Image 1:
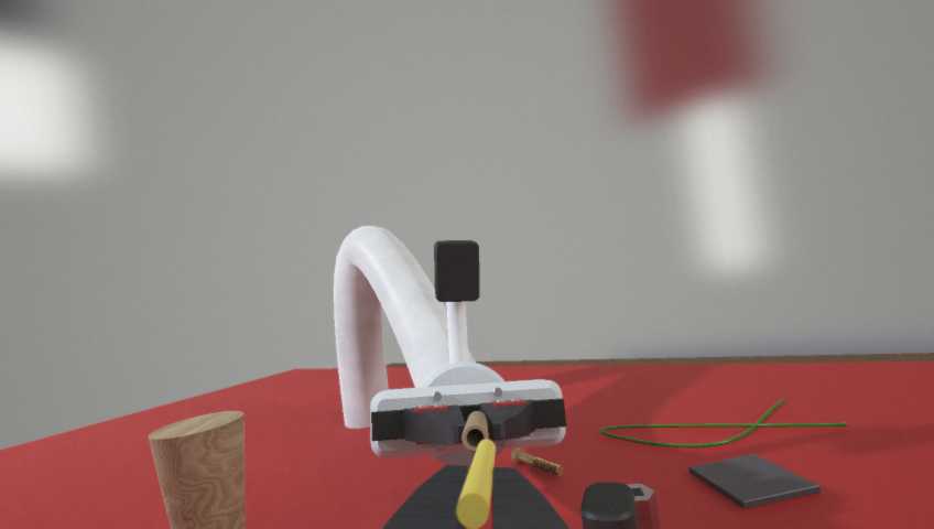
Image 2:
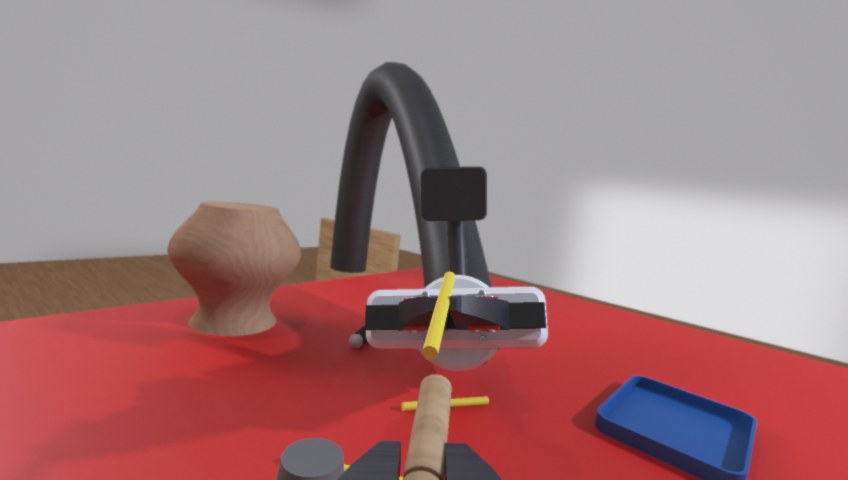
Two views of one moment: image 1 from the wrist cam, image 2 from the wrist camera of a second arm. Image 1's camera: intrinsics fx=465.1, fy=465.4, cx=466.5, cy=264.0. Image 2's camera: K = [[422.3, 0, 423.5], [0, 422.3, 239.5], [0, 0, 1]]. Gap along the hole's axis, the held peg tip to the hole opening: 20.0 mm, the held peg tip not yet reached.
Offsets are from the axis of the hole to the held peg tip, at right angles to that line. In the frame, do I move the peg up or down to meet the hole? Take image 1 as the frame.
up

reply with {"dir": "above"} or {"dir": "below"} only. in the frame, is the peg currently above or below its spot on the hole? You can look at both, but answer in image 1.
{"dir": "below"}

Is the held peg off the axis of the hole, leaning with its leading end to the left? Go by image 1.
no
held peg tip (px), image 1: x=486, y=448
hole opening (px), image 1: x=475, y=437
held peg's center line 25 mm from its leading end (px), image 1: x=483, y=463
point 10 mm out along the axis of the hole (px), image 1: x=474, y=441
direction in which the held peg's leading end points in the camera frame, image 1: [0.08, 0.23, 0.97]
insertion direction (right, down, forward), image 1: [0.03, 0.23, 0.97]
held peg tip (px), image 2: x=430, y=352
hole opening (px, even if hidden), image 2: x=436, y=386
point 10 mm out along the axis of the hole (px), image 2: x=438, y=367
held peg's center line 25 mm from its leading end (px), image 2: x=438, y=319
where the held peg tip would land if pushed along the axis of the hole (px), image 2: x=423, y=388
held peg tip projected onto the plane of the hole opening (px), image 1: x=486, y=440

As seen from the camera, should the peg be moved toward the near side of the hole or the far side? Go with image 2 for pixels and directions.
near
